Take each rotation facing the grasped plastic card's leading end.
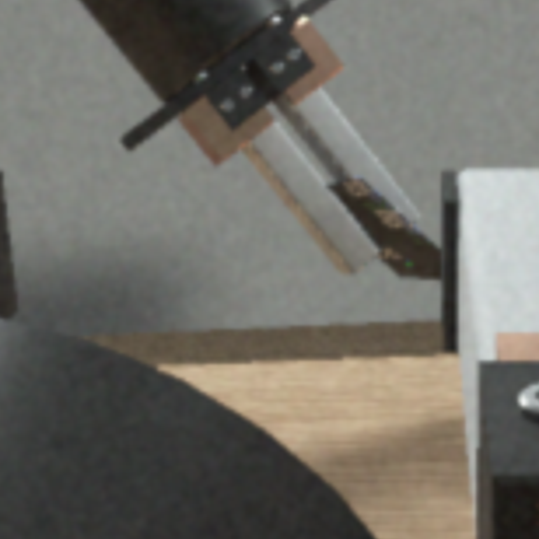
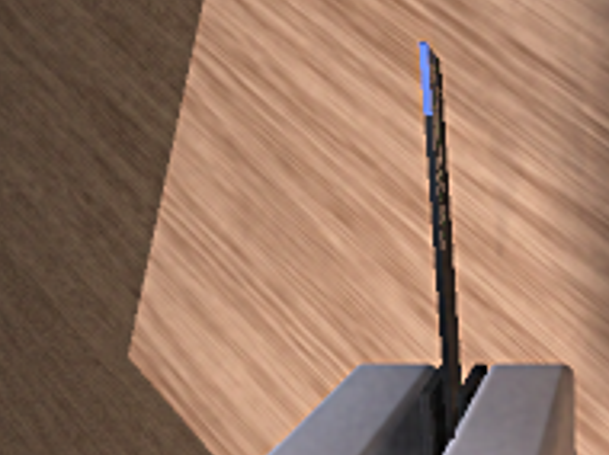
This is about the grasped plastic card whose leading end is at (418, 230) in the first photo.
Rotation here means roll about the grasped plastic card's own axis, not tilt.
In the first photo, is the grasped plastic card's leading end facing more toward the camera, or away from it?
toward

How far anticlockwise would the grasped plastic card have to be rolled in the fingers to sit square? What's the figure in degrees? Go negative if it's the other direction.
-9.9
